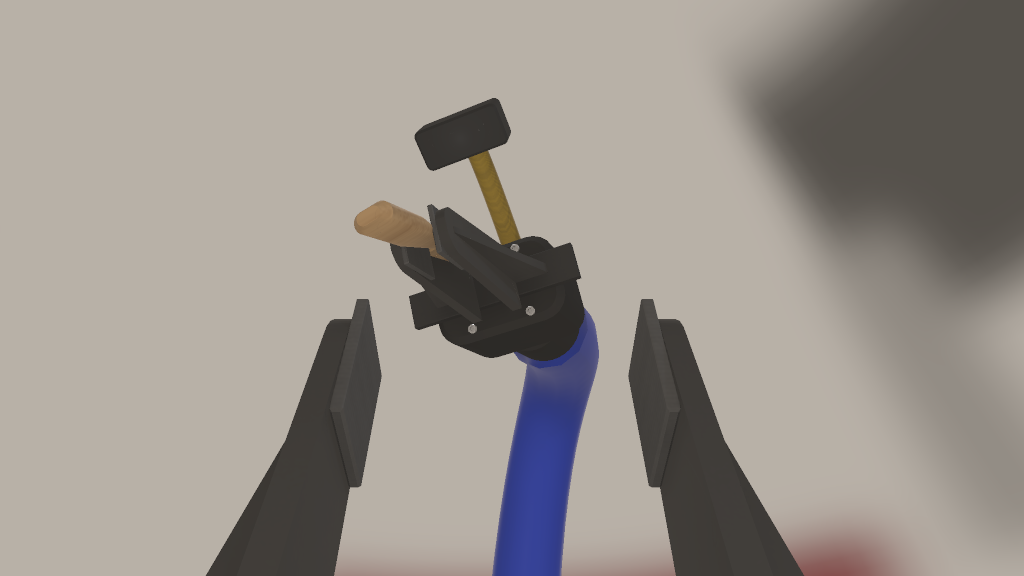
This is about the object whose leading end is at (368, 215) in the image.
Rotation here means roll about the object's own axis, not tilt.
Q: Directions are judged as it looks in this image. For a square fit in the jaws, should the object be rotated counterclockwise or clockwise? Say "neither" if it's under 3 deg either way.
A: Clockwise
